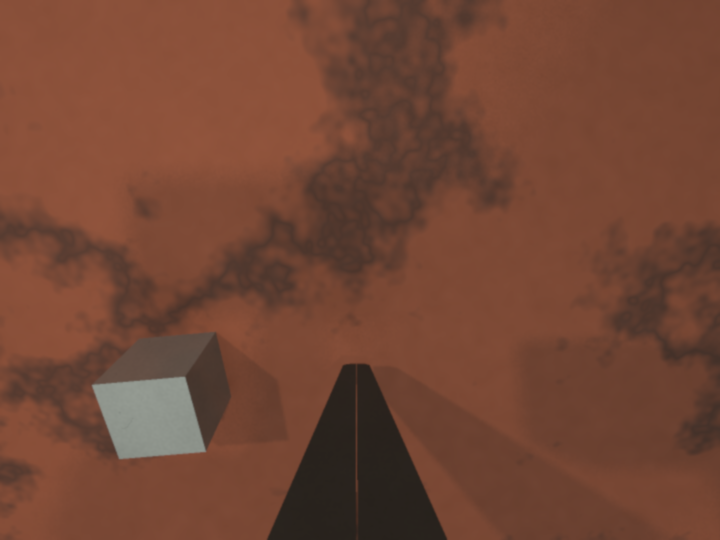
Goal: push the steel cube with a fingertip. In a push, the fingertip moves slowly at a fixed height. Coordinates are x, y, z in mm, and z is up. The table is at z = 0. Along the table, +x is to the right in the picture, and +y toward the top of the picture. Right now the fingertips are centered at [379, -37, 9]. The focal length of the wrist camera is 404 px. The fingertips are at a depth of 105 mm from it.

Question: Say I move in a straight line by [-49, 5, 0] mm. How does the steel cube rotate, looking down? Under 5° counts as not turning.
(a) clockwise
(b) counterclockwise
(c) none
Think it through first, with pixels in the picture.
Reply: The push goes from [356, 371] to [162, 355].
In the picture, it goes mostly left.
The center of mass is at [170, 391]. Projected to the push's height, it's at [173, 387].
The push's line passes above the center of mass.
Pushing left, above the center of mass, turns it counterclockwise.
Answer: b

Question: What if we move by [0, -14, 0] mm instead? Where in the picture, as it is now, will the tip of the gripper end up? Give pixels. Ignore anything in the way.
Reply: [356, 415]

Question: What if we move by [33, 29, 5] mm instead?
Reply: [501, 270]
